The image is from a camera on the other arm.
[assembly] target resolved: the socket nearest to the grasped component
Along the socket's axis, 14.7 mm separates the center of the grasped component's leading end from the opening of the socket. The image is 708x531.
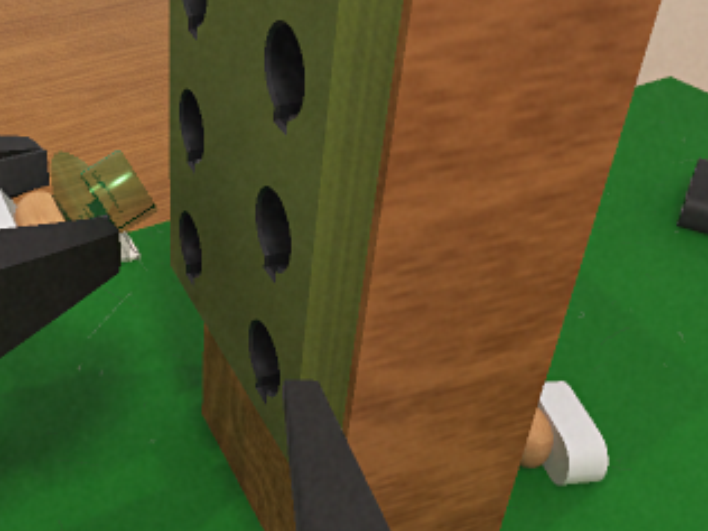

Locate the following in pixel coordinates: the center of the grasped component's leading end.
(138, 177)

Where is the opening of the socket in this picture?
(191, 126)

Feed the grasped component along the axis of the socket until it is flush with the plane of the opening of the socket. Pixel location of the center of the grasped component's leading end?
(200, 167)

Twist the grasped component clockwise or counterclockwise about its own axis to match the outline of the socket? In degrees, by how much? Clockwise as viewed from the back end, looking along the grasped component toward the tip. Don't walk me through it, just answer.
5° counterclockwise

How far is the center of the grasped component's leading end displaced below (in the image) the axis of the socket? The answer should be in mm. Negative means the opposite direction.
9

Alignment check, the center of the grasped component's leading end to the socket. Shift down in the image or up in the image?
up

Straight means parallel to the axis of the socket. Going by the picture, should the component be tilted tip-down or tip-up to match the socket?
tip-down

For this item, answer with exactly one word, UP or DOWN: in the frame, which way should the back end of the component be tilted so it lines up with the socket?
UP

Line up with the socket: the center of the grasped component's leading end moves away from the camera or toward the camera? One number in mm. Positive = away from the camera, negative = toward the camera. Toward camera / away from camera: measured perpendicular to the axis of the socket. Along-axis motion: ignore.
2

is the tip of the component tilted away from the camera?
no

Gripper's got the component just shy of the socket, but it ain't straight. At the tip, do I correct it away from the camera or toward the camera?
Away
